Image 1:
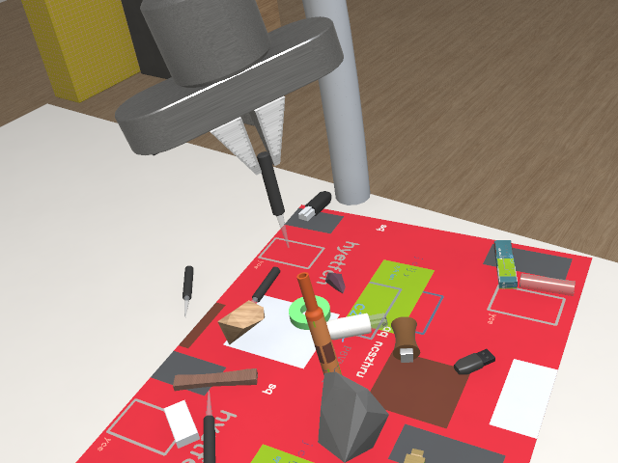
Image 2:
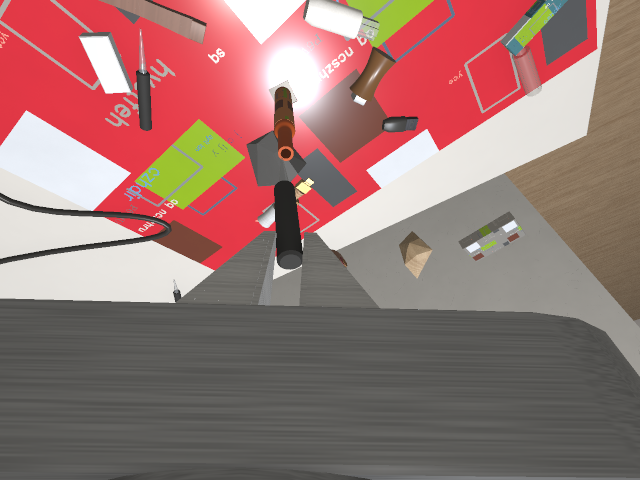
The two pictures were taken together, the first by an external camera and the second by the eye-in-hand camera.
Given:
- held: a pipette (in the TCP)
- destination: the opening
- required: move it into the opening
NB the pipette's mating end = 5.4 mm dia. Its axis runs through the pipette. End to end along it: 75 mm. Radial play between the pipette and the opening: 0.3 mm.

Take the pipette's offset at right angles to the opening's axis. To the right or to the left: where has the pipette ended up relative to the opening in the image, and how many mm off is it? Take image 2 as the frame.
To the left, 2.3 mm

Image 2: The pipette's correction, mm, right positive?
2.3 mm

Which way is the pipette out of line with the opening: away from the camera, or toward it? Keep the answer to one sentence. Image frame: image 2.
It is out of line toward the camera.
